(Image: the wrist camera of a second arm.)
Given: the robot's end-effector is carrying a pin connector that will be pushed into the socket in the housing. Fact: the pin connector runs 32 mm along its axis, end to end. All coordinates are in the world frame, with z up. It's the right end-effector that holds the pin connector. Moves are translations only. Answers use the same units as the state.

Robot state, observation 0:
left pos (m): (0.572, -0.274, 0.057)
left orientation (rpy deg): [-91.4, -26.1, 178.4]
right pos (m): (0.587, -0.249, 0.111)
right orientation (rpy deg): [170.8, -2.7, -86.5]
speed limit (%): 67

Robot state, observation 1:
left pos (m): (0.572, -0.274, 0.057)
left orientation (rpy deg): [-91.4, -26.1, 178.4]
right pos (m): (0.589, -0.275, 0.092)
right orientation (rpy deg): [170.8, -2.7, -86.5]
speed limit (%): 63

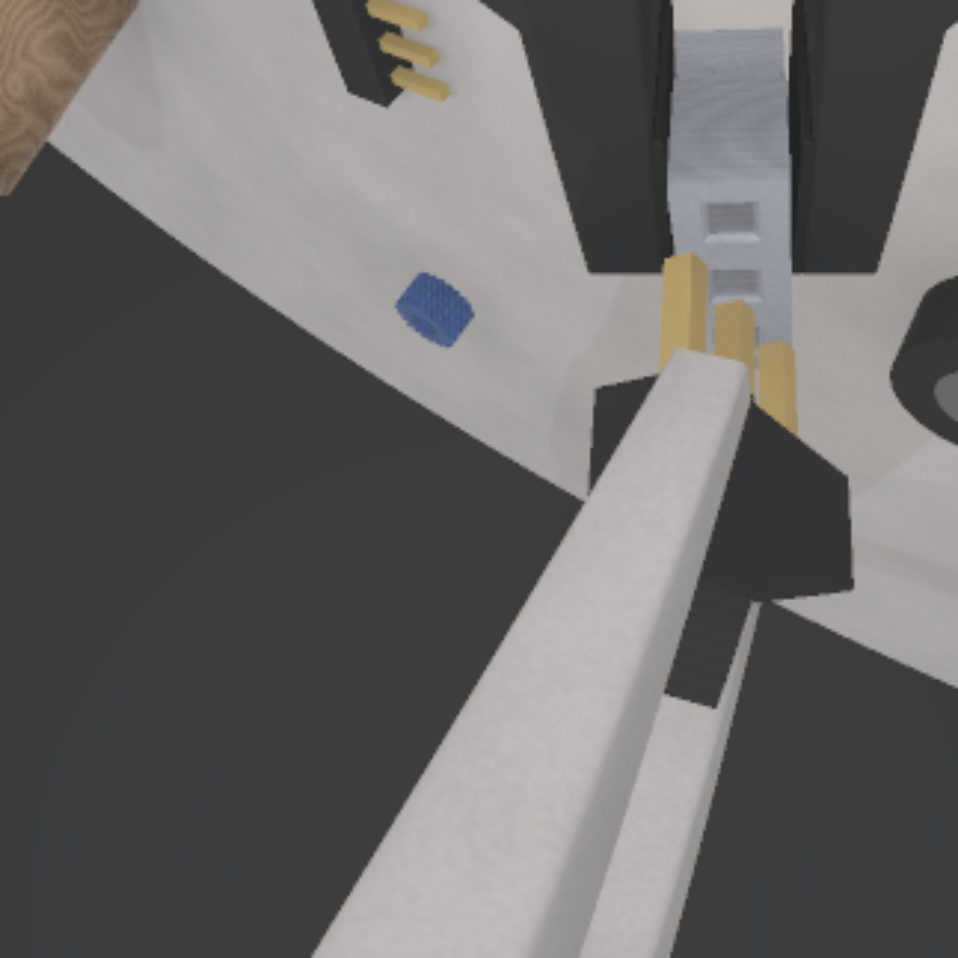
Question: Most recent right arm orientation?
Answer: [170.8, -2.7, -86.5]

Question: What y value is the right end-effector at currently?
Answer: -0.275

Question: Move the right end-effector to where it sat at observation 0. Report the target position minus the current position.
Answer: (-0.002, 0.026, 0.019)
